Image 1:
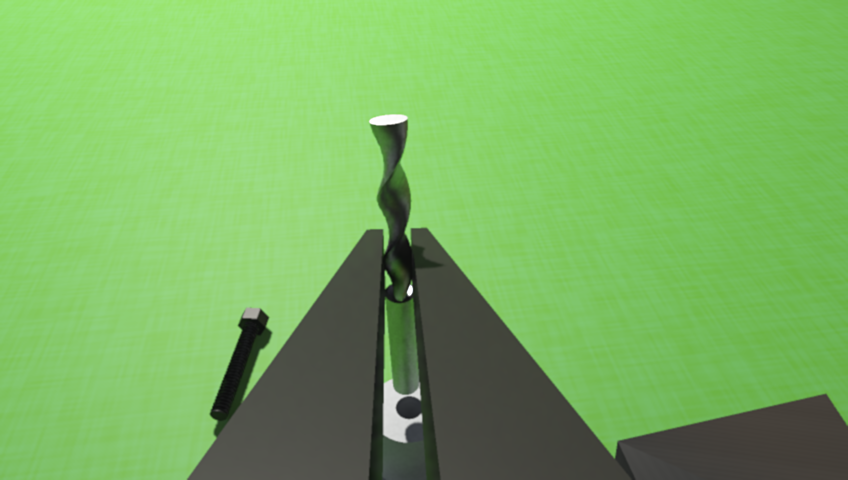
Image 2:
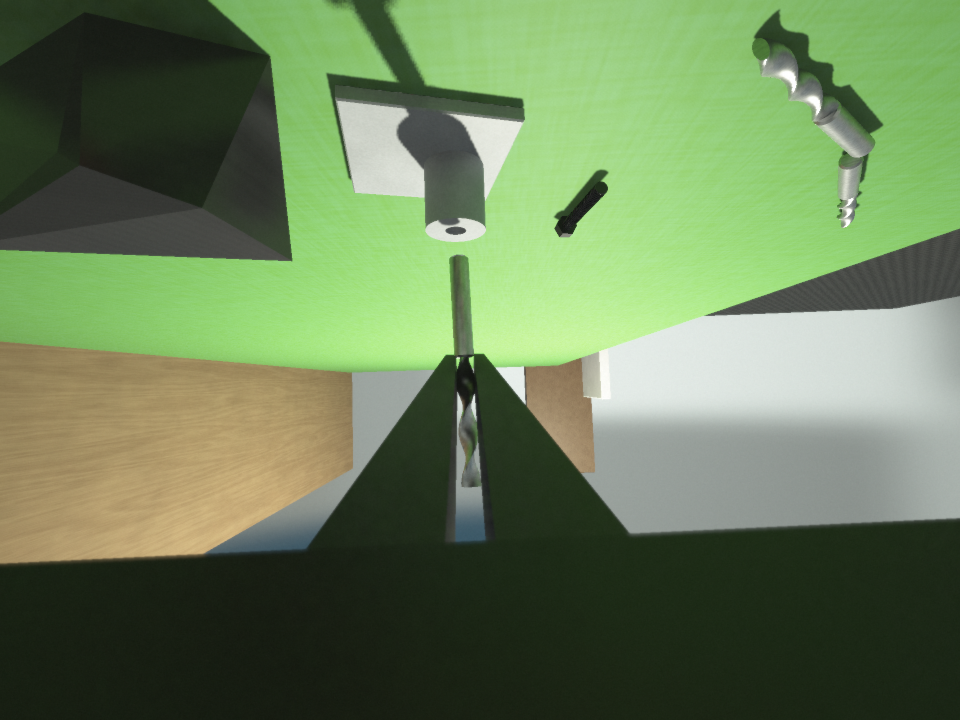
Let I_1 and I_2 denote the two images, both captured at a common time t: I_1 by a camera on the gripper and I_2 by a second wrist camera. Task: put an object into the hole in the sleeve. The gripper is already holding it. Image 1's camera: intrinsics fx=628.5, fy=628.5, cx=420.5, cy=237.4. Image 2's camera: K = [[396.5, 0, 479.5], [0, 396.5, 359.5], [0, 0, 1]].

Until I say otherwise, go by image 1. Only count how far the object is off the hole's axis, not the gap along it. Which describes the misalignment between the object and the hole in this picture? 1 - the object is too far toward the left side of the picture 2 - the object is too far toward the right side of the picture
1
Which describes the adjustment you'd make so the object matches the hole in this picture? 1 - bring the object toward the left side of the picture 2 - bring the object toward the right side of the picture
2
